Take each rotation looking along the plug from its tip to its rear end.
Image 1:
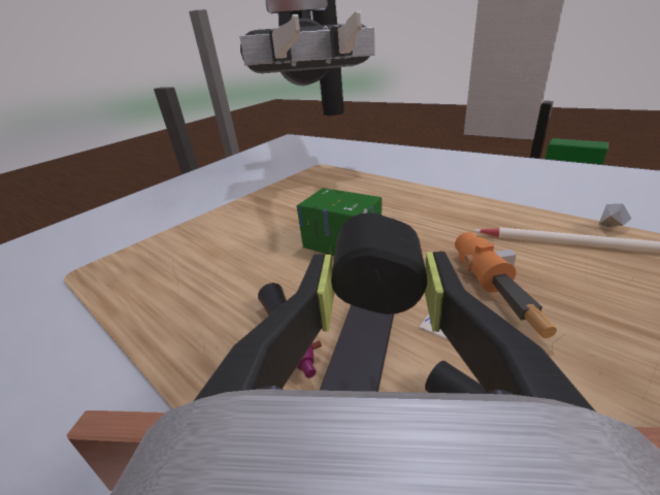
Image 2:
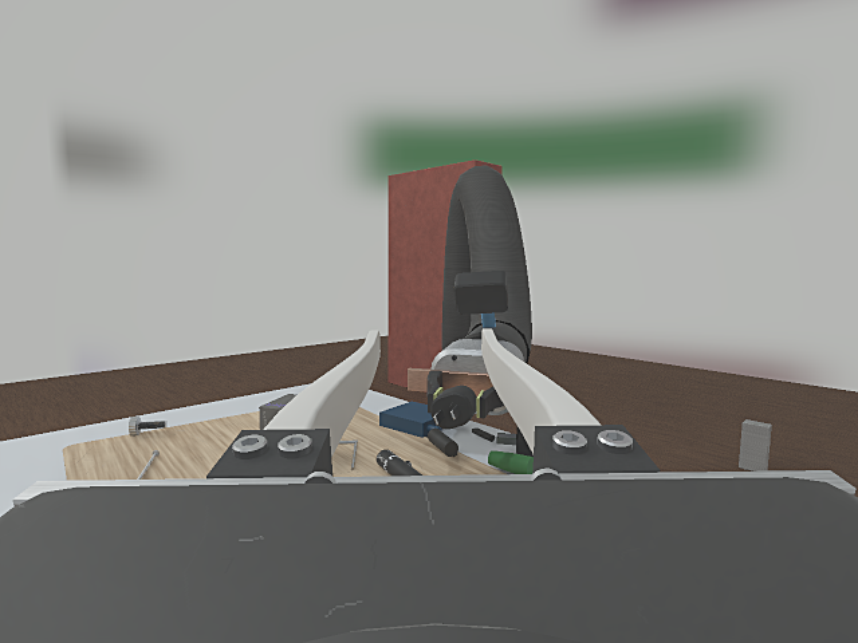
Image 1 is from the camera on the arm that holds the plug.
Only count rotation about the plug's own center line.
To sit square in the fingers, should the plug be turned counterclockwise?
No

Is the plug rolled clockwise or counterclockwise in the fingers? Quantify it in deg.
Counterclockwise, 22.1 degrees
